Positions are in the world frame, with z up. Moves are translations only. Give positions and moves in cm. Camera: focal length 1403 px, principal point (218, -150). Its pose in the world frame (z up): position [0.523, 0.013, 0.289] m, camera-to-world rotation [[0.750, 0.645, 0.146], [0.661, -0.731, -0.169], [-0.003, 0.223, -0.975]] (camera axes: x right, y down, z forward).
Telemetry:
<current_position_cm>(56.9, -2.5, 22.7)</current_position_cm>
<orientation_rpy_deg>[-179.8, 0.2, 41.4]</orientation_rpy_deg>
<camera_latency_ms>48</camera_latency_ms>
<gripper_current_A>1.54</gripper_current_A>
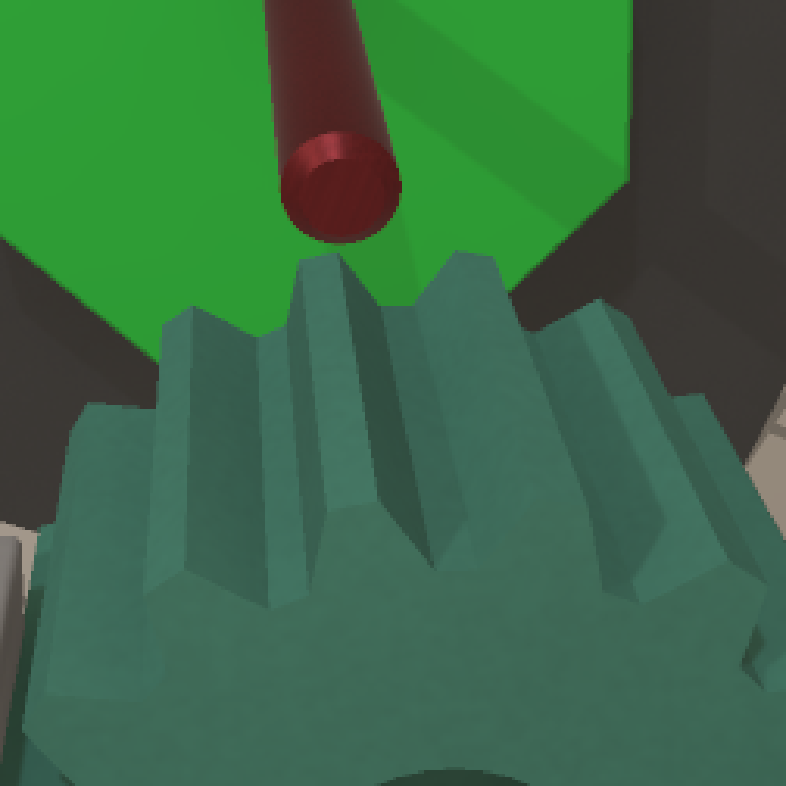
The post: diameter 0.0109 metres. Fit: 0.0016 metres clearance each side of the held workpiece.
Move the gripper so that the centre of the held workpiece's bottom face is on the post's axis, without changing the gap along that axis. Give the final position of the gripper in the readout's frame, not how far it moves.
(56.9, -2.4, 22.7)
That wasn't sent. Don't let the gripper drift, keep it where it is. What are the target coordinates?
(56.9, -2.5, 22.7)
